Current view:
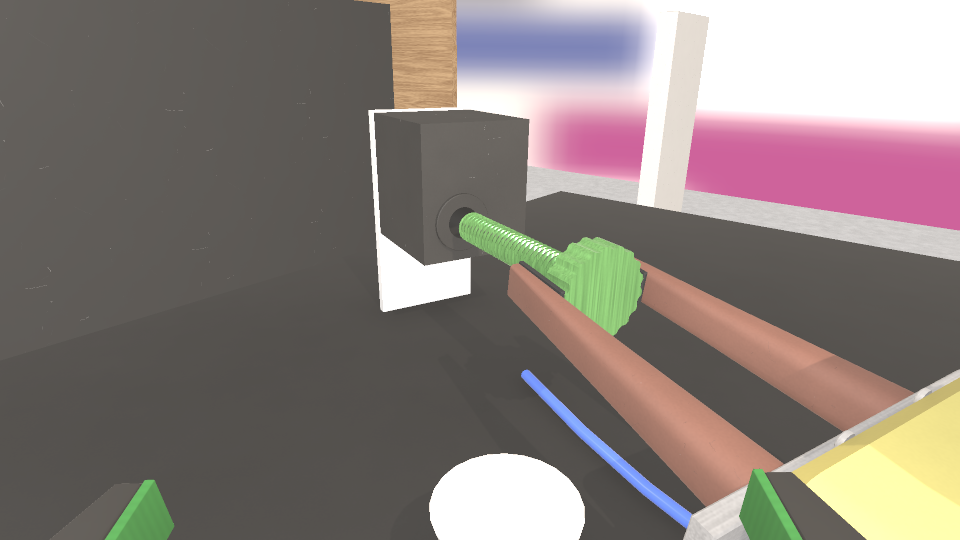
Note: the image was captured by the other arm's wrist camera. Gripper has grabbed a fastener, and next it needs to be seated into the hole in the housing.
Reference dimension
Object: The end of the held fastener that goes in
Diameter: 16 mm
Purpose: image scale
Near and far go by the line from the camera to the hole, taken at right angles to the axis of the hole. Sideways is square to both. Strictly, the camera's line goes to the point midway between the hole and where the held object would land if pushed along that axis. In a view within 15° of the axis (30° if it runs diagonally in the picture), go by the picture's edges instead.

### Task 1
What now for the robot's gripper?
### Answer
It's lined up and straight, so push it straight in.
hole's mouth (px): (463, 222)
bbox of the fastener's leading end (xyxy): [459, 213, 483, 239]
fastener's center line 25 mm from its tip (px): (496, 239)
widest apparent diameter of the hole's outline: 32 px
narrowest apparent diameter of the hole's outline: 27 px
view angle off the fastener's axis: 33 deg
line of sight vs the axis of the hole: 32 deg
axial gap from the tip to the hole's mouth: 8.2 mm
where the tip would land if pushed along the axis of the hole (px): (464, 222)
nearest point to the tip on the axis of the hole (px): (470, 226)
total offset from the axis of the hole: 0.3 mm
